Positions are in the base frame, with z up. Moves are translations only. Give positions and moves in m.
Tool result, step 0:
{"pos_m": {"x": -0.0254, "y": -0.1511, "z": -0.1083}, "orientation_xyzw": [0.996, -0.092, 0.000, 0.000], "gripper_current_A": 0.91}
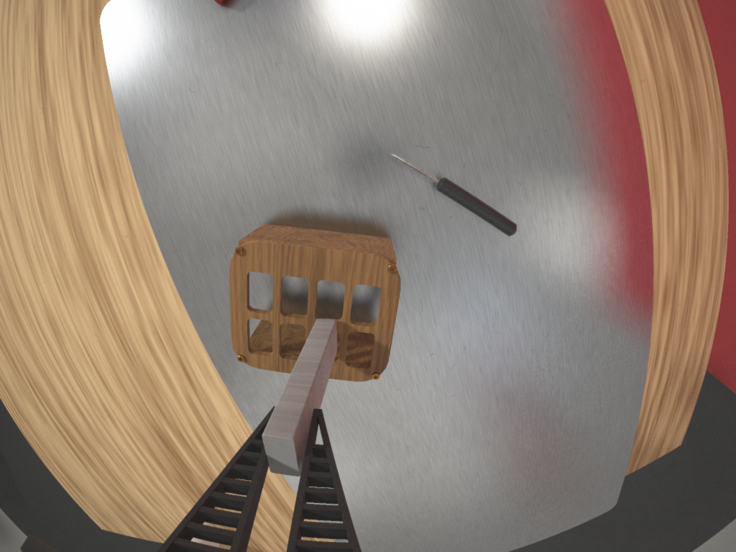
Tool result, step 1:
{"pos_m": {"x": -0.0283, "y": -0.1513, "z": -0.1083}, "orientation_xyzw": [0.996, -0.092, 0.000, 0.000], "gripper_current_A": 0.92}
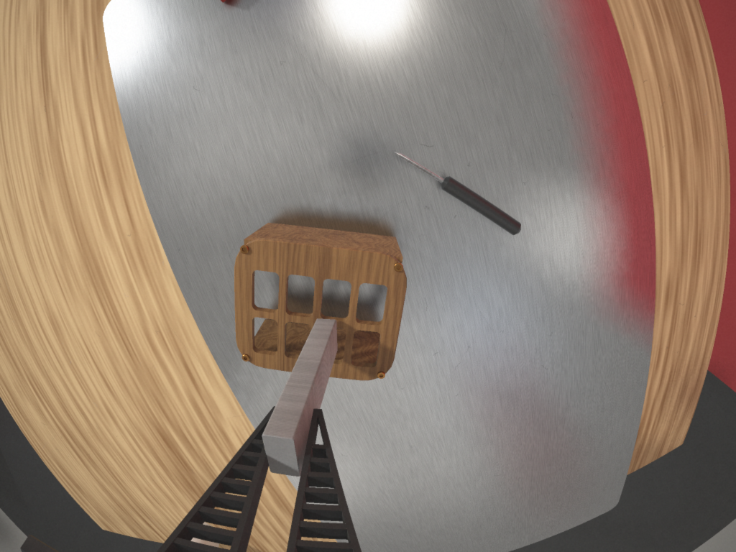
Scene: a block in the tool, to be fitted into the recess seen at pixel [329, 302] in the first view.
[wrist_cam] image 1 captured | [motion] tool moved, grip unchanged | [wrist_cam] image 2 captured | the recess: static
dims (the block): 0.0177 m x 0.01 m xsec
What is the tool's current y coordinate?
-0.1513 m
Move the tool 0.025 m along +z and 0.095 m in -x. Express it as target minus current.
{"x": -0.0950, "y": 0.0000, "z": 0.0250}
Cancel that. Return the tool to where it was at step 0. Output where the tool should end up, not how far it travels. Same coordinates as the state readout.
{"x": -0.0254, "y": -0.1511, "z": -0.1083}
